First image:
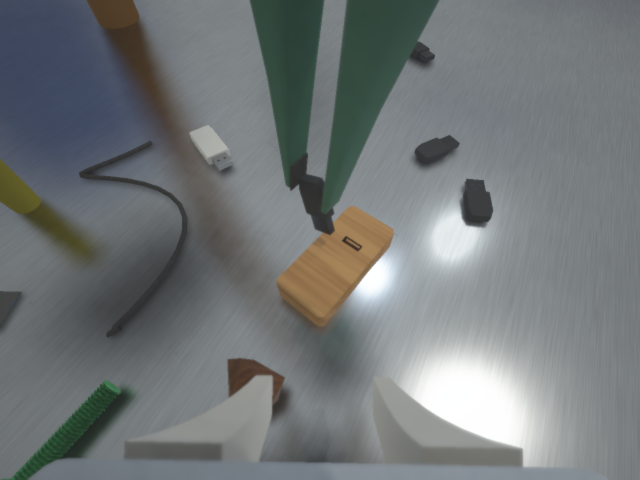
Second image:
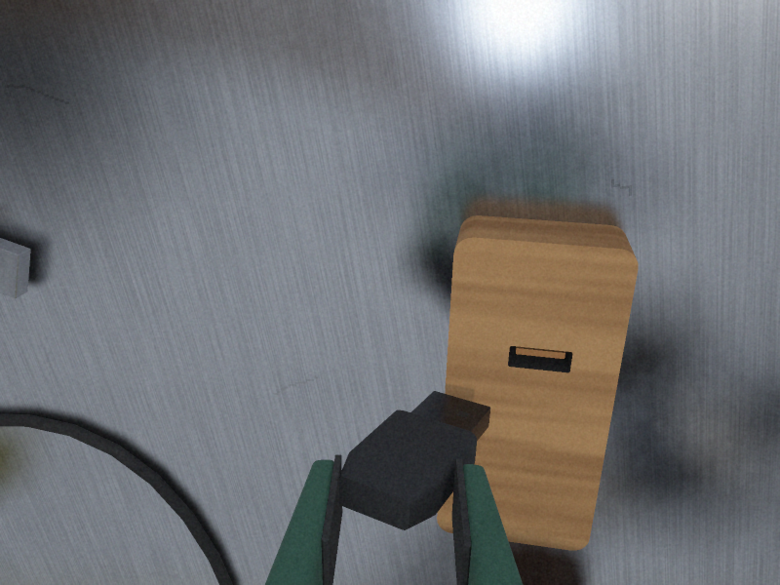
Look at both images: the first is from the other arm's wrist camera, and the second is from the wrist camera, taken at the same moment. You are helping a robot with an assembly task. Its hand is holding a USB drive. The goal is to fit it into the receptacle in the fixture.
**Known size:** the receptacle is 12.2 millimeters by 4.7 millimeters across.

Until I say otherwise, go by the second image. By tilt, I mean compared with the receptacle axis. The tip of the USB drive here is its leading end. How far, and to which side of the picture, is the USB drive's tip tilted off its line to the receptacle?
19° to the right

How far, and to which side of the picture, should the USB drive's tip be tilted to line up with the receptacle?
19° to the left

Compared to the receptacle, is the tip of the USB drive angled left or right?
Right.

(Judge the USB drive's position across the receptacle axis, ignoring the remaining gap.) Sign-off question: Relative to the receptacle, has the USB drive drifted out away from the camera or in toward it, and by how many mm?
Out away from the camera, 6.9 mm

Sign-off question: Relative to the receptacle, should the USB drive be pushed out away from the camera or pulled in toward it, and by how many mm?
In toward the camera, 6.9 mm

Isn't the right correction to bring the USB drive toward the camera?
Yes

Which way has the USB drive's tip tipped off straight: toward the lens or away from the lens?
Away from the lens, by 5°.

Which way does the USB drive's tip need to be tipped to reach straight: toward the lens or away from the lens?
Toward the lens, by 5°.

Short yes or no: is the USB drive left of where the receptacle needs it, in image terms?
Yes

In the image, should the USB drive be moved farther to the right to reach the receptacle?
Yes

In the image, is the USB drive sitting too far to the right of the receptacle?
No
